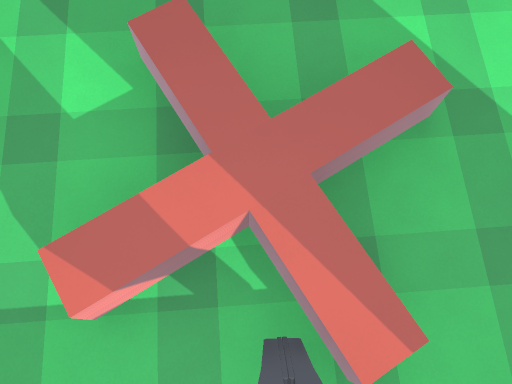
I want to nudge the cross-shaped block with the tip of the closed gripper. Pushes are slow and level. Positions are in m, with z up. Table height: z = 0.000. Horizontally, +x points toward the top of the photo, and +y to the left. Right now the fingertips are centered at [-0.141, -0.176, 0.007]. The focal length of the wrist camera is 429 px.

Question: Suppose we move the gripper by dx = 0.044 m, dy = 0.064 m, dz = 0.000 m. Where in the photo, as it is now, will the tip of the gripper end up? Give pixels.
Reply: [83, 203]

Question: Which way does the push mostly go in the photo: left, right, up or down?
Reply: left

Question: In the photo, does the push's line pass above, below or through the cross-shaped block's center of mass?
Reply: Below it

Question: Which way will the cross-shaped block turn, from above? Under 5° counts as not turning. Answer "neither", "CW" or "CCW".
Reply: CW

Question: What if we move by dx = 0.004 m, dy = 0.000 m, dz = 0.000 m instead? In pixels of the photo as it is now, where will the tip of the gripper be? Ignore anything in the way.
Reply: [281, 331]

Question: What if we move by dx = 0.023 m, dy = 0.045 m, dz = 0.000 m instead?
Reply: [137, 269]

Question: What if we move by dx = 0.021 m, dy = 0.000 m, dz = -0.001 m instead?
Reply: [280, 276]
